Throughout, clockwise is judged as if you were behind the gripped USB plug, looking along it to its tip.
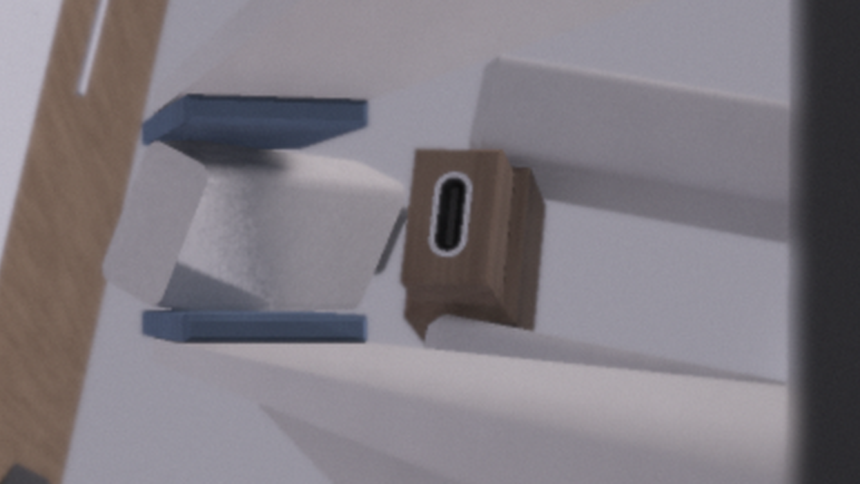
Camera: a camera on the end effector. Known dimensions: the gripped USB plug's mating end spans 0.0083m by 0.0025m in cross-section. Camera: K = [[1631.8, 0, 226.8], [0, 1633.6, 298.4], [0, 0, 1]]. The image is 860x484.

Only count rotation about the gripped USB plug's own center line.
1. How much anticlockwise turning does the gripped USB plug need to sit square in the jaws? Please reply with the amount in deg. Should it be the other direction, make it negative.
25

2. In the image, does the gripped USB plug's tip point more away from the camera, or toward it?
Away
